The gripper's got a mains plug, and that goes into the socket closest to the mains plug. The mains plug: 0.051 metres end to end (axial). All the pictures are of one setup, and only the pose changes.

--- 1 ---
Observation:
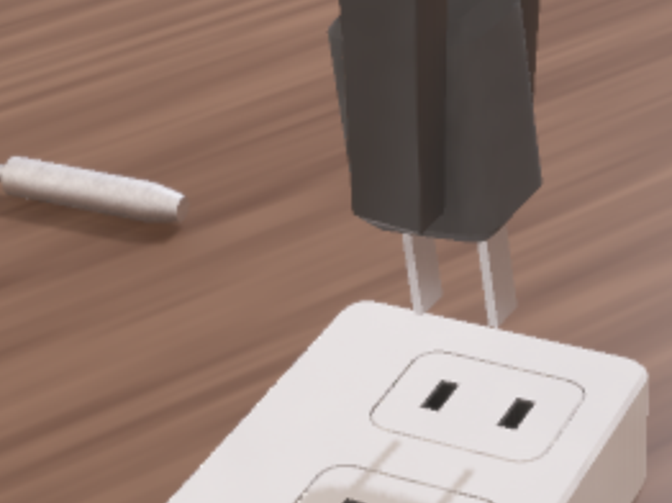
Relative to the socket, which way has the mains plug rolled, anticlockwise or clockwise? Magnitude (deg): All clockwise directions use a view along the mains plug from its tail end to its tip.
Clockwise, 4°

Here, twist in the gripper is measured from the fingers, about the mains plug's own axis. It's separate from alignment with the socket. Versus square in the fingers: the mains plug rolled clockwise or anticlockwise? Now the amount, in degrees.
0°

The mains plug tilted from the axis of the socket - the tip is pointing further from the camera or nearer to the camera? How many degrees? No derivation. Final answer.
Nearer, 3°

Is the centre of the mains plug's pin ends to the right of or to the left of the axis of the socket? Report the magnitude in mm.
Left, 1.5 mm

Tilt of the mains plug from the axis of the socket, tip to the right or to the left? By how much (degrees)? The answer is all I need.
Right, 6°

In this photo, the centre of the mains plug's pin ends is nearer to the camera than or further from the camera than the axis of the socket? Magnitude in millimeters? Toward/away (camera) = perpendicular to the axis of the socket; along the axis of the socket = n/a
Further, 0.7 mm

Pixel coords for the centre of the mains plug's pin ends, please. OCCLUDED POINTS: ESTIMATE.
[465, 312]

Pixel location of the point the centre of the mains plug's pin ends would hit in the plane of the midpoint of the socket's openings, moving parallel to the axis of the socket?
[467, 402]

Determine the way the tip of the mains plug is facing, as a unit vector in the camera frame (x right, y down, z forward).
[0.12, 0.92, 0.38]

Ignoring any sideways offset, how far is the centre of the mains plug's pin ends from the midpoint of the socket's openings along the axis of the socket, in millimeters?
16.0 mm

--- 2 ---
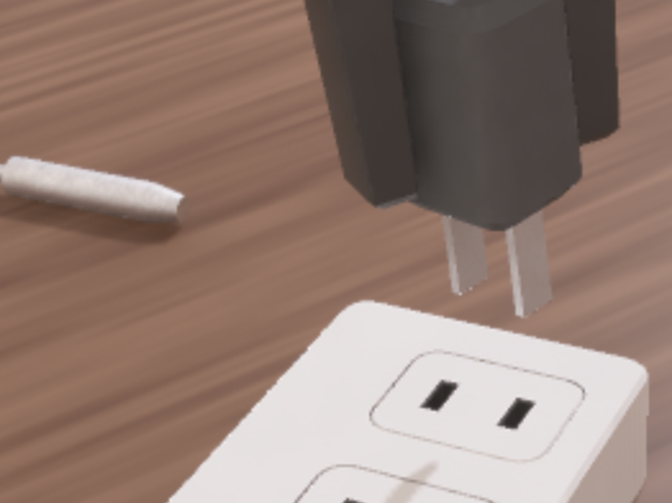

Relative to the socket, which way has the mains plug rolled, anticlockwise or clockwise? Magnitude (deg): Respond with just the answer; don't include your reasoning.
Clockwise, 19°

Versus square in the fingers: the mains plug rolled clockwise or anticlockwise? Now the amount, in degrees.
Anticlockwise, 22°

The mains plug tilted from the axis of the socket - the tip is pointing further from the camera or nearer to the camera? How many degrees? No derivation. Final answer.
Nearer, 2°

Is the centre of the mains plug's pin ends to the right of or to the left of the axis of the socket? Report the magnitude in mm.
Right, 3.9 mm

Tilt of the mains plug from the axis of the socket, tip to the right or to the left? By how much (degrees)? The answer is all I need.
Right, 6°

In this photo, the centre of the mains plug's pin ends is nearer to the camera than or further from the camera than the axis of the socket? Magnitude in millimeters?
Nearer, 1.7 mm

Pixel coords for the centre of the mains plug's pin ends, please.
[502, 297]

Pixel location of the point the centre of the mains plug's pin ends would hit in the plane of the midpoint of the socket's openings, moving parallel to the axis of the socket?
[504, 410]

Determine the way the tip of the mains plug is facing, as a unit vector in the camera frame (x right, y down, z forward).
[0.12, 0.91, 0.39]

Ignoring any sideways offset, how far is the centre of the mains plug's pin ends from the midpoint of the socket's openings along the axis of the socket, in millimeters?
20.0 mm

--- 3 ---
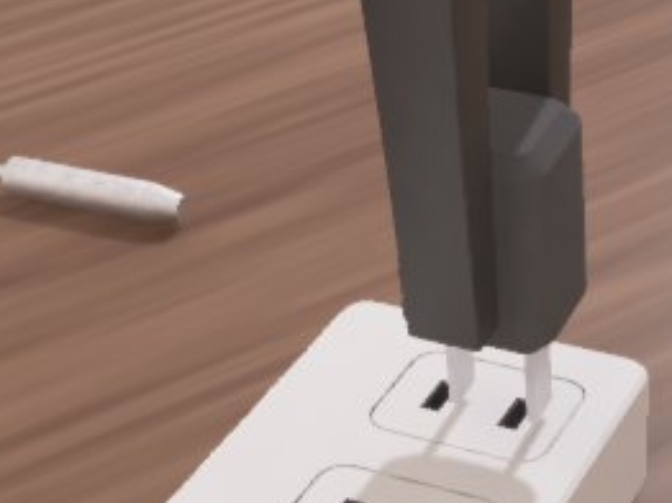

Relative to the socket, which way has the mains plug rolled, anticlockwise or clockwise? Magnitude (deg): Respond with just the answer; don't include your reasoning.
0°

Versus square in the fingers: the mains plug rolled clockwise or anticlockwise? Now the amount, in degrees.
0°

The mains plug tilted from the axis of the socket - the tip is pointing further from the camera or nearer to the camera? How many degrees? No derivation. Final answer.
Further, 5°

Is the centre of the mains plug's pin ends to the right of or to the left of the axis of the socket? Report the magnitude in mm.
Right, 3.5 mm

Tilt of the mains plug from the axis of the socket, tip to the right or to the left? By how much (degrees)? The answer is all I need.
Right, 2°

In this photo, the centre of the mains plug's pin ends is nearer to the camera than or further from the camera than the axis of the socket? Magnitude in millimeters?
Nearer, 2.0 mm

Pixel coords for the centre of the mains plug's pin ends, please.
[501, 402]

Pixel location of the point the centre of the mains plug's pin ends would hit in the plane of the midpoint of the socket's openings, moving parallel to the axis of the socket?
[501, 411]

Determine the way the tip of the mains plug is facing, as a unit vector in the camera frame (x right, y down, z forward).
[0.05, 0.86, 0.50]

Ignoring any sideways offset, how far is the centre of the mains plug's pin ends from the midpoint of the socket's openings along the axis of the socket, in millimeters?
1.7 mm

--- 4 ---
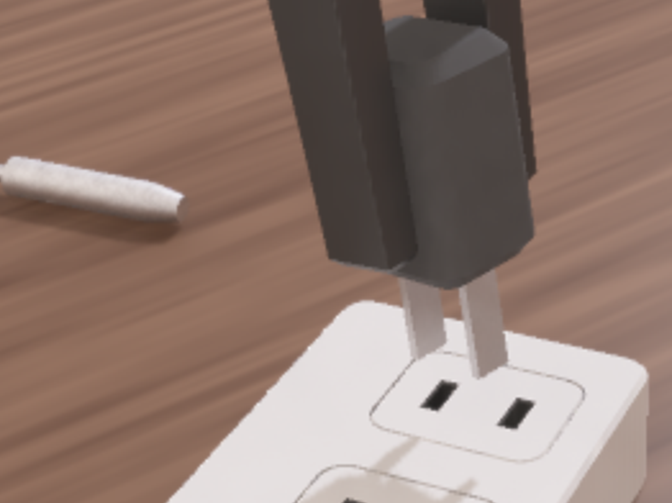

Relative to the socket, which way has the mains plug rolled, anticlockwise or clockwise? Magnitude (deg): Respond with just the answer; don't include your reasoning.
Clockwise, 19°

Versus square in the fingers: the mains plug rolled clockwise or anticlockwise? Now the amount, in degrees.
Clockwise, 7°

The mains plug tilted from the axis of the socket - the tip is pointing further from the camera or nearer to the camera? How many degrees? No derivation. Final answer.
Nearer, 7°

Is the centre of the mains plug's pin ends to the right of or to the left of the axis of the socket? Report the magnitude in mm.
Left, 2.5 mm

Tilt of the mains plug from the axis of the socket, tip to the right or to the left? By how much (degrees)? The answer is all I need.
Right, 7°

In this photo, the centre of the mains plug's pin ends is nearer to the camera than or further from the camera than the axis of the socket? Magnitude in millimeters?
Nearer, 4.8 mm

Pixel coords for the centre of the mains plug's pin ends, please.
[460, 361]

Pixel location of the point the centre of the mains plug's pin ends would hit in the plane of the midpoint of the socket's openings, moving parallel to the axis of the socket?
[461, 423]

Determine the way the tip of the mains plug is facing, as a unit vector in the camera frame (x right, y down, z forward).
[0.14, 0.94, 0.31]

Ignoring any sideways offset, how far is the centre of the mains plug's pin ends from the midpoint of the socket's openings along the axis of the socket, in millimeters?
10.9 mm

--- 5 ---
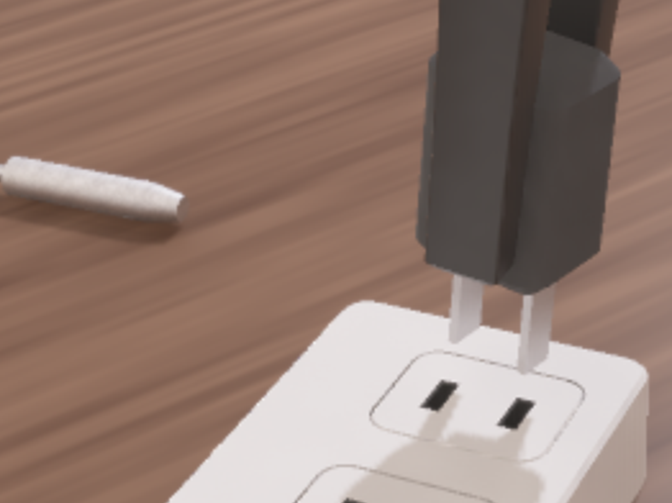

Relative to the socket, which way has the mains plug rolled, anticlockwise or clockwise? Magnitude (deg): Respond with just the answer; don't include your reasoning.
Clockwise, 12°

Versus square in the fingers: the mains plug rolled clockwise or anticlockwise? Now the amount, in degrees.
Clockwise, 12°

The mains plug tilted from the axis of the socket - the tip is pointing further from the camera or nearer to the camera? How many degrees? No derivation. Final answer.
0°

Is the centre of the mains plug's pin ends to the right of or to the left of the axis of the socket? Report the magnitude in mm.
Right, 3.1 mm

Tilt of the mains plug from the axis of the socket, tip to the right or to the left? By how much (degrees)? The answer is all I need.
Left, 5°

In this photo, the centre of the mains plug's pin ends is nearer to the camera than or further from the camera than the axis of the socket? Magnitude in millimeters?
Further, 4.1 mm

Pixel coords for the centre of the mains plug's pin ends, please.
[497, 351]

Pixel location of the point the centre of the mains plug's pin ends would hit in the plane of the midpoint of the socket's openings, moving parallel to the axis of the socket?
[498, 389]

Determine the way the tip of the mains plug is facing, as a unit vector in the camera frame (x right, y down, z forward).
[-0.07, 0.91, 0.42]

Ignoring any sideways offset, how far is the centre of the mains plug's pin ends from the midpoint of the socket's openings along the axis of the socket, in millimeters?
6.8 mm

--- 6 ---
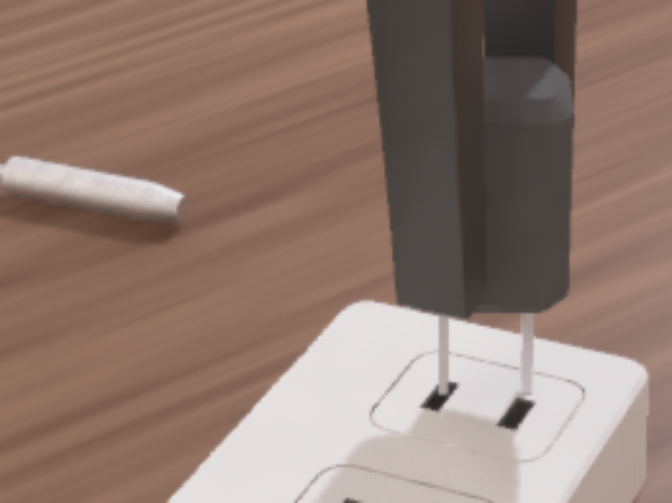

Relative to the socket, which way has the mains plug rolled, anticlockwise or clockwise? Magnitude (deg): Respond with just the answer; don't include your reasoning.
Anticlockwise, 25°

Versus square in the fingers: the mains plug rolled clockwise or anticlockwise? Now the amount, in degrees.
Anticlockwise, 25°

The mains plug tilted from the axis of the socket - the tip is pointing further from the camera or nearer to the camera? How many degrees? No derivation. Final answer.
Nearer, 3°

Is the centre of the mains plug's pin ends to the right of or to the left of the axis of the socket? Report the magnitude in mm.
Right, 1.1 mm

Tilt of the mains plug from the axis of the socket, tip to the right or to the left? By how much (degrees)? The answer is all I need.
Left, 2°

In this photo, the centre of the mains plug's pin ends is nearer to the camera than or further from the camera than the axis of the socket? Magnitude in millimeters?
Further, 2.0 mm

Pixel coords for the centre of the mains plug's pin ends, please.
[484, 385]

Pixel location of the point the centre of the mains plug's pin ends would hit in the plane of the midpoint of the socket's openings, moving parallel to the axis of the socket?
[484, 397]

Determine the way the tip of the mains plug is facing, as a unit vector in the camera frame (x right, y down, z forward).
[-0.01, 0.93, 0.37]

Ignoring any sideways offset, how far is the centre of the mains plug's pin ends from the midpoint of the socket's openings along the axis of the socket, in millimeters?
2.1 mm

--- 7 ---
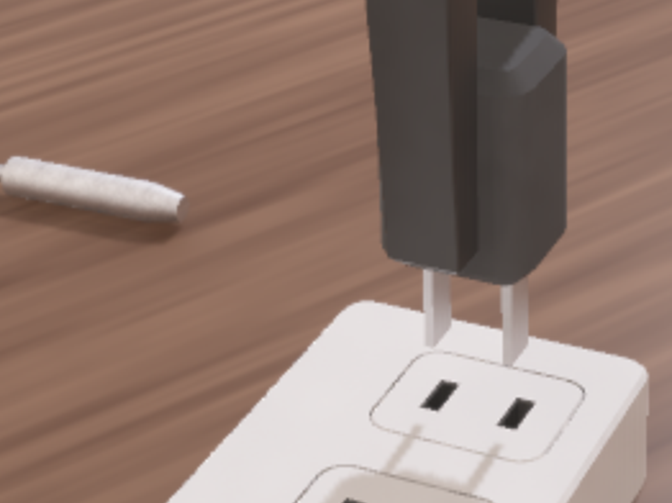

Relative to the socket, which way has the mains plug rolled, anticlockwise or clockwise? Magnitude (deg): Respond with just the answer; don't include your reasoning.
0°

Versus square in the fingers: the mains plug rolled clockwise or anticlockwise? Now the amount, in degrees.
0°

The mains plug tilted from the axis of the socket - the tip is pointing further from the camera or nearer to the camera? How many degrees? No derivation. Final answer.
0°

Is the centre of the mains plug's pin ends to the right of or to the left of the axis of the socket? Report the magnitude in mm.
0.0 mm

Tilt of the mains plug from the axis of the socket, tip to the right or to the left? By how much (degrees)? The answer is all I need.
0°

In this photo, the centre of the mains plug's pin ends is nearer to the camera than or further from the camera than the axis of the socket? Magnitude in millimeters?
0.0 mm

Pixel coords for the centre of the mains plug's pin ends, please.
[476, 347]

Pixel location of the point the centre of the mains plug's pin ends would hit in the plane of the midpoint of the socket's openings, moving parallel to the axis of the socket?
[477, 404]

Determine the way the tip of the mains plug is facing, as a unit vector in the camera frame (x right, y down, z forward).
[0.02, 0.91, 0.42]

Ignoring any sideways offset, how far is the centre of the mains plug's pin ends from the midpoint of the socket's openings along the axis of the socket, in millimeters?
10.3 mm

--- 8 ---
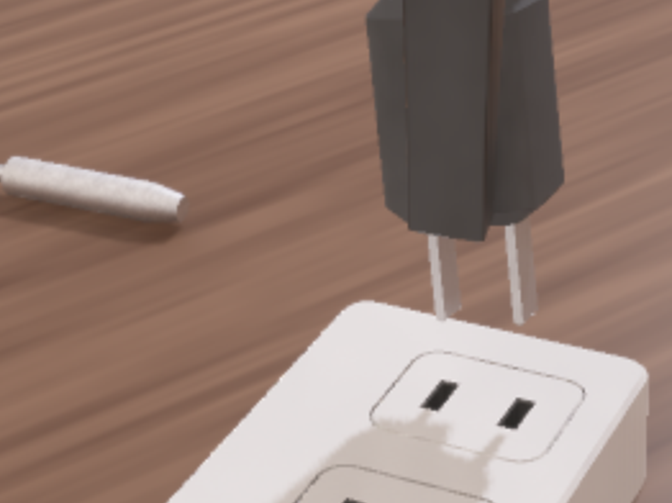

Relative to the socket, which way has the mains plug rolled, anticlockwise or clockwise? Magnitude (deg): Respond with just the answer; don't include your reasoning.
Anticlockwise, 2°

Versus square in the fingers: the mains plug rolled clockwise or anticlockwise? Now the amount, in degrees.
Clockwise, 7°

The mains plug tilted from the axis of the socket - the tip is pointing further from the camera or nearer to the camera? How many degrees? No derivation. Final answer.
Nearer, 14°

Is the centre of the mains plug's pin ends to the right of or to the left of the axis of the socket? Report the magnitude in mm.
Right, 1.7 mm

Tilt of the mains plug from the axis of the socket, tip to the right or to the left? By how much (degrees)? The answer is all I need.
Right, 4°

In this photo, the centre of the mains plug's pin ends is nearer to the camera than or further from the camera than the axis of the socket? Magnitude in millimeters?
Further, 4.6 mm

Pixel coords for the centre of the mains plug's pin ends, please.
[487, 317]

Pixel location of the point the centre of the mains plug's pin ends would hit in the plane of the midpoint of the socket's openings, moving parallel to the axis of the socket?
[488, 387]

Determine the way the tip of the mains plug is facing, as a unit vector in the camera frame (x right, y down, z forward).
[0.10, 0.98, 0.18]

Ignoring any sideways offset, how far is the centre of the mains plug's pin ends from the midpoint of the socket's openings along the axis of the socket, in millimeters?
12.6 mm
